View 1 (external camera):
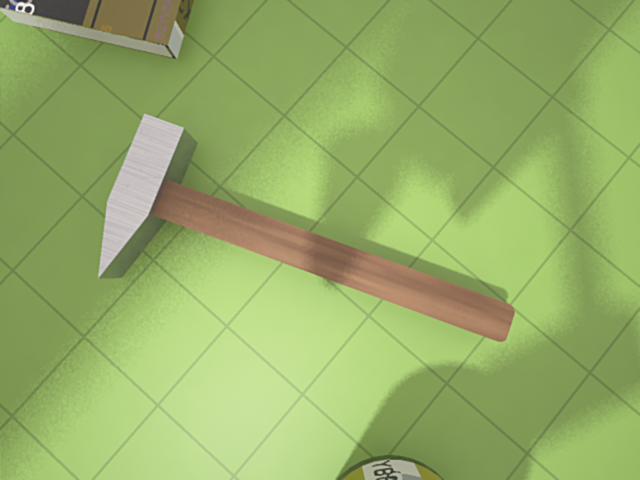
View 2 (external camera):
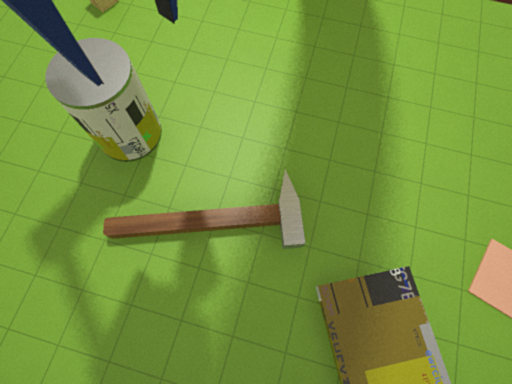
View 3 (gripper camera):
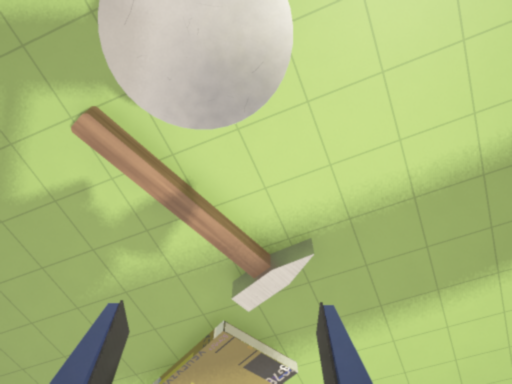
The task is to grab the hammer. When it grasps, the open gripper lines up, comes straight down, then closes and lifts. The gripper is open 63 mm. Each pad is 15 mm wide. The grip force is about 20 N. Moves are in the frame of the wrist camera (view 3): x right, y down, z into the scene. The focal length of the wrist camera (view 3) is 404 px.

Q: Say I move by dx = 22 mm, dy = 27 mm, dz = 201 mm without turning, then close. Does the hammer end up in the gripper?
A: Yes.

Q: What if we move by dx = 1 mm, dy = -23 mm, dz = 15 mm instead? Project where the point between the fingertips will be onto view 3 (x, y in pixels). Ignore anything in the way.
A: [228, 241]
